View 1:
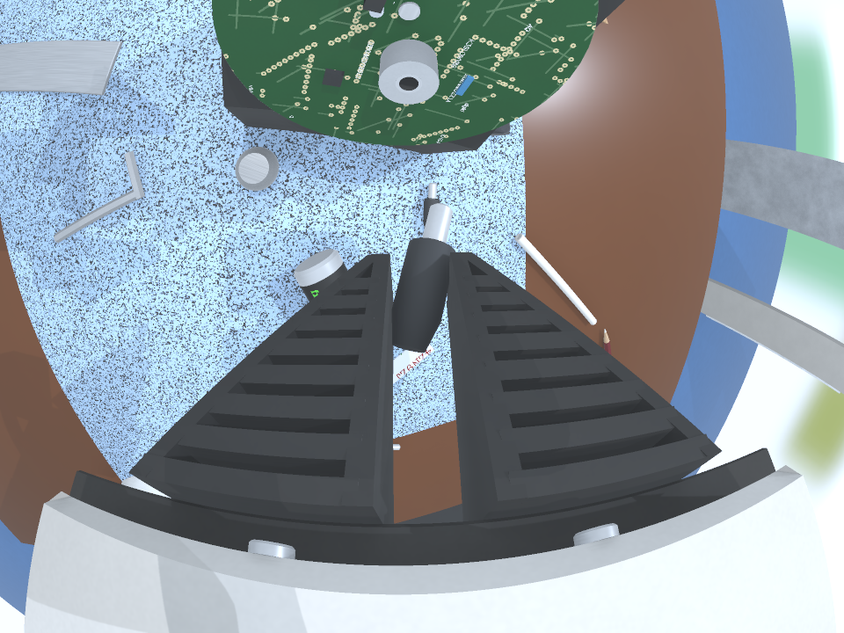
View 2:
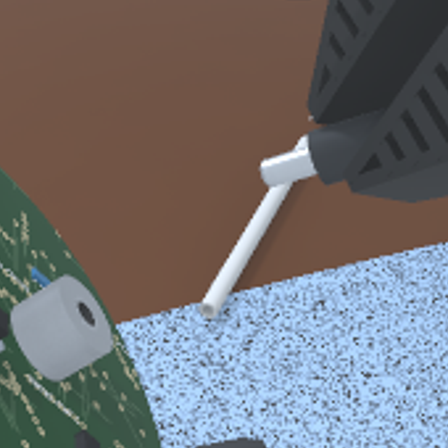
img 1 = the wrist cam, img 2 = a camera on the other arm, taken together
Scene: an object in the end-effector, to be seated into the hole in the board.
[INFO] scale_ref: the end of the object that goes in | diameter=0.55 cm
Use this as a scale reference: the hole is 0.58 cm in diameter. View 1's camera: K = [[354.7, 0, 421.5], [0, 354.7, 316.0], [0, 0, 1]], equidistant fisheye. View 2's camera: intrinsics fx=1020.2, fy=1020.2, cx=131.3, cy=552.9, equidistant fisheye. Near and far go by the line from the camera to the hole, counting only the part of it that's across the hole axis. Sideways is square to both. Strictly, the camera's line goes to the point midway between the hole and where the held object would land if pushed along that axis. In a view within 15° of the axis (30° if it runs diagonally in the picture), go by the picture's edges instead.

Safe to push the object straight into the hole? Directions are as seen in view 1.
No. Tilt the object's back end 14° right, pivoting on its leading end. Move the object 7.3 mm left and 1.1 mm closer to the camera. Then guide it straight in.
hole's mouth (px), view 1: [408, 83]
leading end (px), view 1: [441, 207]
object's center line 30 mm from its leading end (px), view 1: [412, 330]
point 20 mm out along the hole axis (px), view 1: [409, 131]
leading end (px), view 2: [264, 175]
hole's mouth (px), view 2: [86, 313]
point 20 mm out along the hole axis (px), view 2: [170, 263]
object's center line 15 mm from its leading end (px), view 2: [338, 152]
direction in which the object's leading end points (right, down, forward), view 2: [-0.86, 0.16, 0.48]
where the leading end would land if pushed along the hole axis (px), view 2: [78, 285]
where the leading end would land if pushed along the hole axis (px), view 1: [433, 85]
